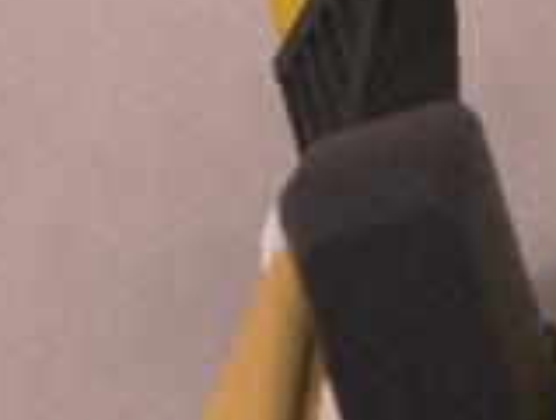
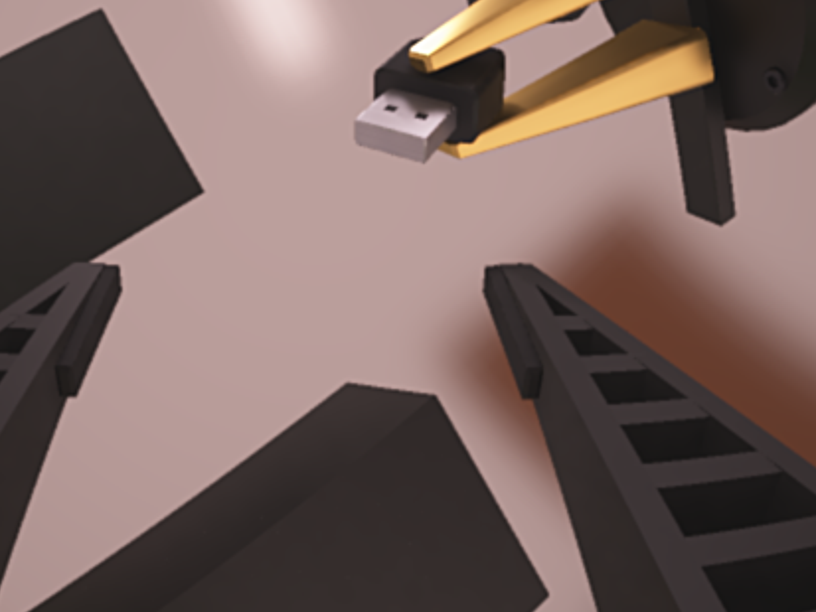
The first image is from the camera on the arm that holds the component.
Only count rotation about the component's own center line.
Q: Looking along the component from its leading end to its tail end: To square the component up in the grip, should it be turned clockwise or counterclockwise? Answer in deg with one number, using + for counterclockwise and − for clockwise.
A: 20
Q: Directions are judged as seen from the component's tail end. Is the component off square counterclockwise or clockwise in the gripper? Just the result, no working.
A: counterclockwise
